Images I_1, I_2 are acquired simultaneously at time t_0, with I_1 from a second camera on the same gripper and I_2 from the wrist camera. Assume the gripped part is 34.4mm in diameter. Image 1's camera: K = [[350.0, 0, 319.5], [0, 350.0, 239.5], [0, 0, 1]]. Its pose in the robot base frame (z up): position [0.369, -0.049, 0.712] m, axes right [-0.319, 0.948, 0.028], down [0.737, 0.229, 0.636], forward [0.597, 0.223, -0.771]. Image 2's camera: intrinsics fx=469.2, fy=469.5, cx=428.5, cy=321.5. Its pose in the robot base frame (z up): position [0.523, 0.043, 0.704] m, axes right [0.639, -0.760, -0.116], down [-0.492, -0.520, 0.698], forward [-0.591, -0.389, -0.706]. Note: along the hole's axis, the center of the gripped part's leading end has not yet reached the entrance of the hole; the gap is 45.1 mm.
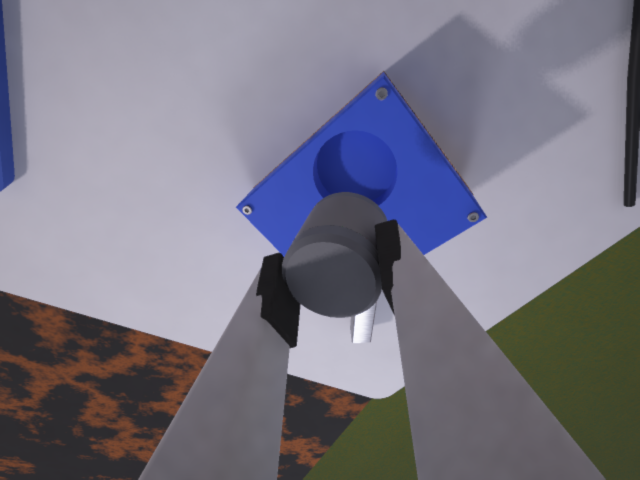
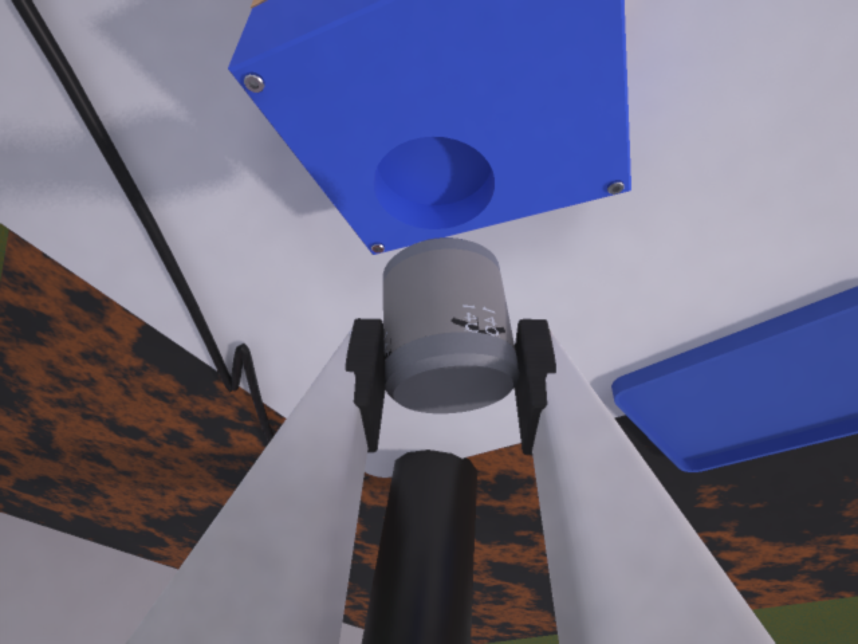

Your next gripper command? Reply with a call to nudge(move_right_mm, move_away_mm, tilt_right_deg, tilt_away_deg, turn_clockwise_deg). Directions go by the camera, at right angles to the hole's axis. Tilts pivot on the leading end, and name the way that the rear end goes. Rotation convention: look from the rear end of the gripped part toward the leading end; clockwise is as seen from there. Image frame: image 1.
nudge(-2.4, -9.5, 4, -3, 0)
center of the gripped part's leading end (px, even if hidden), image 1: [348, 228]
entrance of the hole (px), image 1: [354, 173]
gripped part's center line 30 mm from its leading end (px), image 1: [334, 268]
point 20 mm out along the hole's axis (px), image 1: [351, 186]
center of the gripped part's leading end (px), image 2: [440, 272]
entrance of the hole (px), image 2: [434, 188]
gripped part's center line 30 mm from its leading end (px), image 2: [450, 363]
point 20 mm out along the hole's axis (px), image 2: [433, 229]
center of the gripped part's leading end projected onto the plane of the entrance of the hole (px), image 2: [441, 167]
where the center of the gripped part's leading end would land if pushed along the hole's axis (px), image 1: [355, 191]
